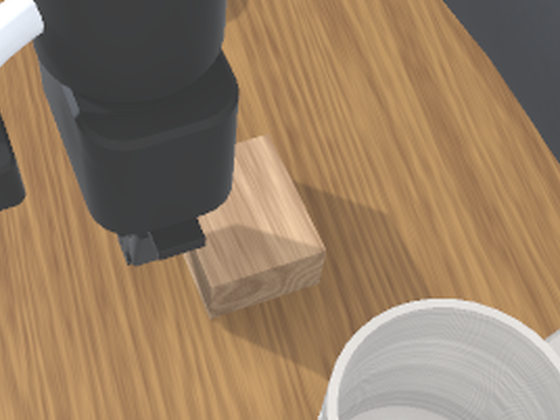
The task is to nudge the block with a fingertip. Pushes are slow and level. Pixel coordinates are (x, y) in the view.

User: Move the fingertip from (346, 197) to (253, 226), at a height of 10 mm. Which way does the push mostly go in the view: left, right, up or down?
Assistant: left

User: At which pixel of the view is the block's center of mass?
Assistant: (239, 225)

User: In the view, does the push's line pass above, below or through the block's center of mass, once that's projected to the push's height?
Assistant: Through it

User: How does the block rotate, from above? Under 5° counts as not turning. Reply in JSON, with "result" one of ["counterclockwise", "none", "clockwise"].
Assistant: {"result": "none"}
